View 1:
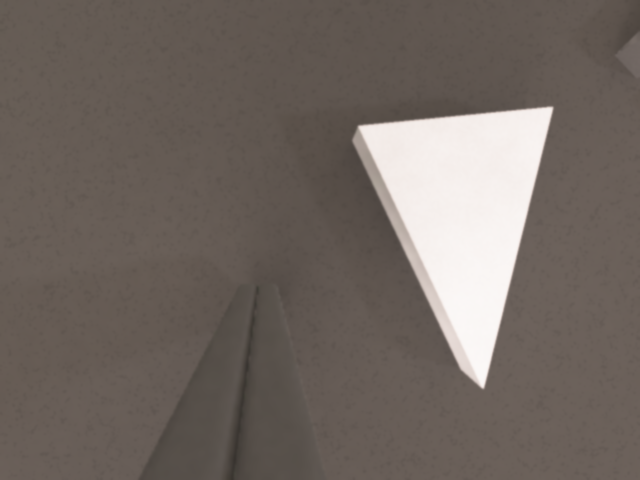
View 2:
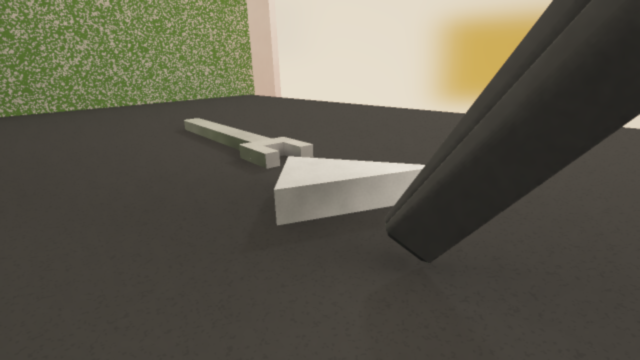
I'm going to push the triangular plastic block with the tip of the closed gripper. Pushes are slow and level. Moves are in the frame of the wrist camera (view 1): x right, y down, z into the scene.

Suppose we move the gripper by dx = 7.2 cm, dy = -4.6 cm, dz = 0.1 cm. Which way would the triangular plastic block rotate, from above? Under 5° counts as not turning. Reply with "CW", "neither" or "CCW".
CW

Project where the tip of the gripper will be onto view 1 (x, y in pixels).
(509, 143)

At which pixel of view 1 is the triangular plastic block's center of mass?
(454, 209)

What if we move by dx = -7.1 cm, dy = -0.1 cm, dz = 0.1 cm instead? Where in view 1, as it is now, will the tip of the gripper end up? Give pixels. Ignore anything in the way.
(16, 296)

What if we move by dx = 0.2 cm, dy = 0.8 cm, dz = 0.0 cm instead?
(267, 329)

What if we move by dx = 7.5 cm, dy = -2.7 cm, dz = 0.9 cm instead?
(507, 210)

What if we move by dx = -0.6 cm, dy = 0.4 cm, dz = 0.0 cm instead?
(241, 316)
